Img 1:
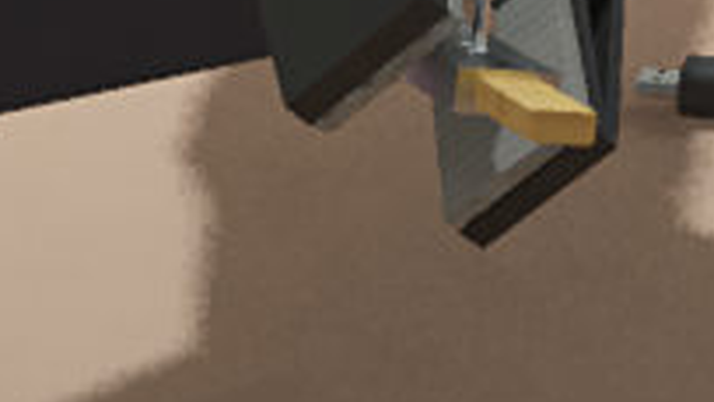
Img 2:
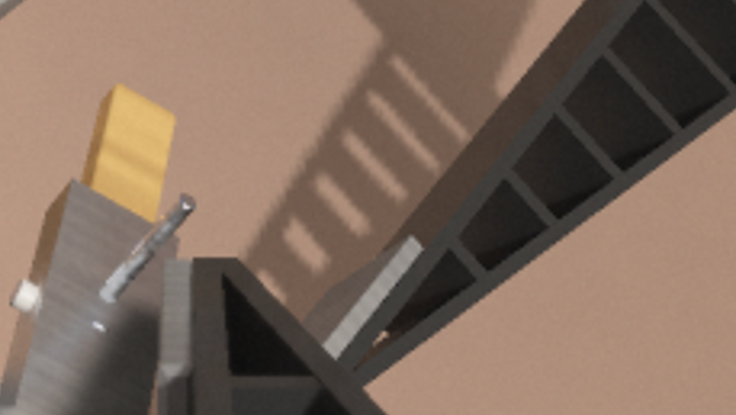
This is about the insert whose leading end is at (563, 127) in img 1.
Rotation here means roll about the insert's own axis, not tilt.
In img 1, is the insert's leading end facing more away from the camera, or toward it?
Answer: toward
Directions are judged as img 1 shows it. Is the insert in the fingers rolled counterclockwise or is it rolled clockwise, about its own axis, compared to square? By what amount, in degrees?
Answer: counterclockwise, 32°
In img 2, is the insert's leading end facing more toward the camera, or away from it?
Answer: away
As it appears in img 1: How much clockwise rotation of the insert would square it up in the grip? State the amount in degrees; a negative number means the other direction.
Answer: 32
